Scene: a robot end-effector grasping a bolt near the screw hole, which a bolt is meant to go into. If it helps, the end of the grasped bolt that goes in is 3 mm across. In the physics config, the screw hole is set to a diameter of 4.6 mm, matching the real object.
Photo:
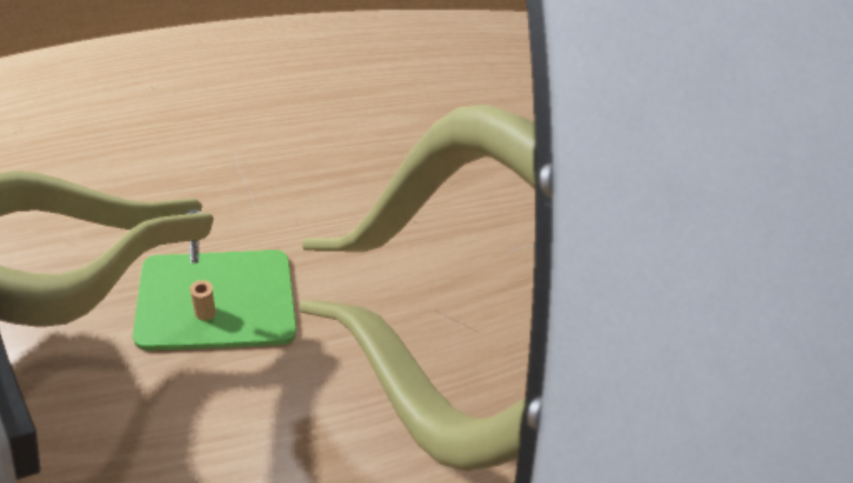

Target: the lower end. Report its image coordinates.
x=194, y=261
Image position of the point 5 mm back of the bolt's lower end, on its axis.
x=194, y=250
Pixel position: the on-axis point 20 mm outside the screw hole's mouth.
x=194, y=247
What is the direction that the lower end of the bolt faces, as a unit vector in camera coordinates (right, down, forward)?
[-0.14, 0.76, 0.63]
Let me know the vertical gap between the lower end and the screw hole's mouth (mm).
12.1 mm
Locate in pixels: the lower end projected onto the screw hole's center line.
x=197, y=264
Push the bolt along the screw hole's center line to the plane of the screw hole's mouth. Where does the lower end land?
x=198, y=285
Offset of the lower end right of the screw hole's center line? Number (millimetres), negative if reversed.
-0.8
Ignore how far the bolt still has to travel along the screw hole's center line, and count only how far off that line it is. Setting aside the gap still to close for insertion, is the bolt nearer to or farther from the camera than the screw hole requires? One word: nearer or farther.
farther
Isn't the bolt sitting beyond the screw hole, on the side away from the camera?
Yes
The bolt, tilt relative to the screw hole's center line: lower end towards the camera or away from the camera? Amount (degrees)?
towards, 2°
